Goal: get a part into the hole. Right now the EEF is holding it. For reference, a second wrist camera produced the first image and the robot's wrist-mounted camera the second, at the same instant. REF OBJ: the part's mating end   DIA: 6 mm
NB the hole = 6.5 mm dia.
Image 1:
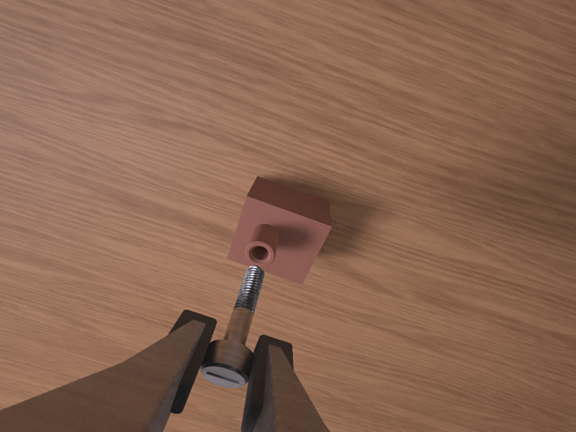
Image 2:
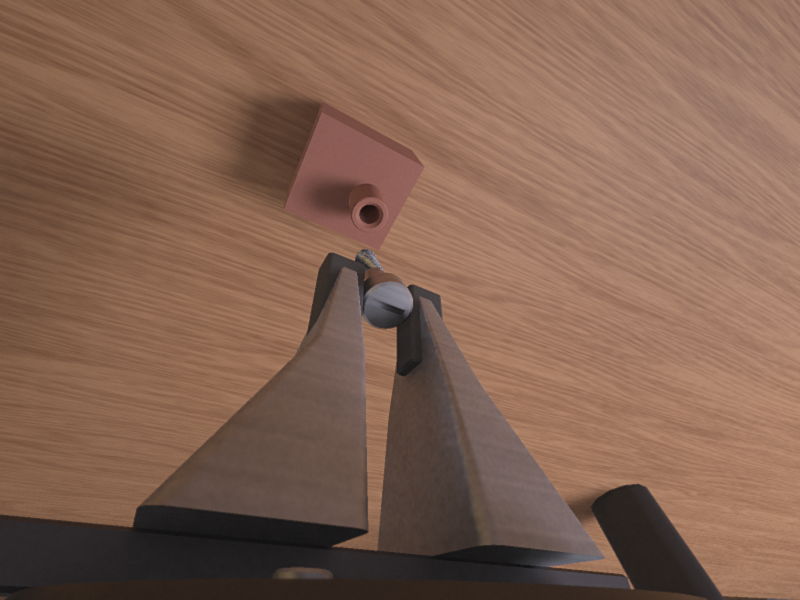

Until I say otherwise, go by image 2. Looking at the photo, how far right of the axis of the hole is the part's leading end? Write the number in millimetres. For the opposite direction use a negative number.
-3.9
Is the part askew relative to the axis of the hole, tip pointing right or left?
left
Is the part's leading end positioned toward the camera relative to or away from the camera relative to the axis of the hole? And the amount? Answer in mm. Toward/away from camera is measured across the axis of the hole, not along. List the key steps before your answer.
Image 2: tip at (365, 258), hole at (369, 215)
Image 1: tip at (256, 271), hole at (259, 254)
Let g be the gap along the axis, d the offset away from image 2's camera, and s the offset to the right in image 2
s ≈ -3.9 mm
In image 2 it looks 11.3 mm out along the axis: 0.38 g + 0.92 d + 0.04 s = 11.3
In image 1 it looks 5.3 mm out along the axis: 0.61 g - 0.67 d + 0.44 s = 5.3
Solving: g = 17.3 mm, d = 5.3 mm
So: away, 5.3 mm
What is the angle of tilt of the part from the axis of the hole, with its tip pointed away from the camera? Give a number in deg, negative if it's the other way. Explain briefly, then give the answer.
Tip at (365, 258)
30 mm back along its center line: (386, 303)
If it were straight, that would be at (375, 321)
The difference has a component of 14.5 px toward the camera
At about 3.66 px/mm, that's 14.5 / 3.66 = 4.0 mm
Its rear end leans asin(4.0 / 30) = 8° that way, so its tip points away from the camera
So: 8
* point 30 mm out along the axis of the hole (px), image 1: (241, 316)
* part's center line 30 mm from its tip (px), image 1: (225, 369)
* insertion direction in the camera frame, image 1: [0.11, -0.47, 0.88]
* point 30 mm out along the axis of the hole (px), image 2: (380, 260)
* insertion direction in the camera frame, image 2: [-0.13, -0.56, 0.81]
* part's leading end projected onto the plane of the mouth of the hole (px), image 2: (360, 233)
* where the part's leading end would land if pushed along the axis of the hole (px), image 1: (264, 241)
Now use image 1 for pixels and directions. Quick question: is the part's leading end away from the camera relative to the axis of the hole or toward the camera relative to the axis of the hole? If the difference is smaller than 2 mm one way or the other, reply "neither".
toward
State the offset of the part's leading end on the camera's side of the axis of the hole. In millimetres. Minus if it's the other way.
6.5
